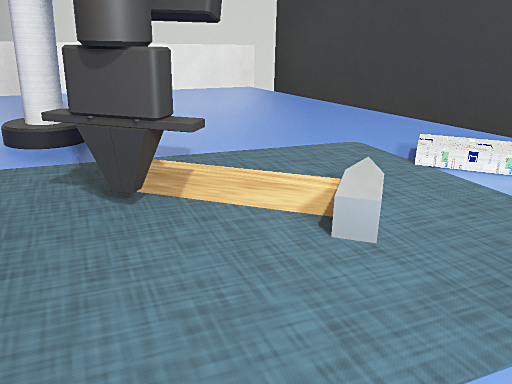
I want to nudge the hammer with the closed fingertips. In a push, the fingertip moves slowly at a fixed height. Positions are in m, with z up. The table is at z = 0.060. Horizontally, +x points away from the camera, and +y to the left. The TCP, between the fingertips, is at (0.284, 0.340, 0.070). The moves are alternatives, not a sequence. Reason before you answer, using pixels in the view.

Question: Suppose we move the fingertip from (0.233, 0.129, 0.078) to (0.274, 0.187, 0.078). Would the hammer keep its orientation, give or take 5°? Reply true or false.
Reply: Center of mass: (346, 195)
Path: (458, 213) to (347, 189)
The line of the push goes through the center of mass.
That leaves almost no lever to turn it.
Answer: true

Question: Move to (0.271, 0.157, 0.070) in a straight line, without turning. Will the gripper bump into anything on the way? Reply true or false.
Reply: Path of the gripper's tip: (127, 190) to (391, 201)
Height above the table: 0.010 m to 0.010 m
After 0.085 m, a finger hits the hammer at (266, 181).
Answer: true

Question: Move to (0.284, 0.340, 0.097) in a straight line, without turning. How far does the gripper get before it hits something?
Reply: Path of the gripper's tip: (127, 190) to (124, 154)
Height above the table: 0.010 m to 0.037 m
Nothing is in the way.
Answer: All the way

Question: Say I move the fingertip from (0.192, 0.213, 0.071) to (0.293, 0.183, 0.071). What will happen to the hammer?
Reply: Center of mass: (346, 195)
Path: (326, 252) to (347, 190)
Looking along the push, its line passes 0.001 m left of the center of mass.
That leaves almost no lever to turn it.
Answer: It slides along with almost no turn.

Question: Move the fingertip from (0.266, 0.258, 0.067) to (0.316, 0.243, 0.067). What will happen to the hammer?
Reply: Center of mass: (346, 195)
Path: (242, 205) to (263, 183)
Looking along the push, its line passes 0.065 m left of the center of mass.
Pushing on the left turns it clockwise.
Answer: It slides, and turns clockwise by about 30° (seen from above).
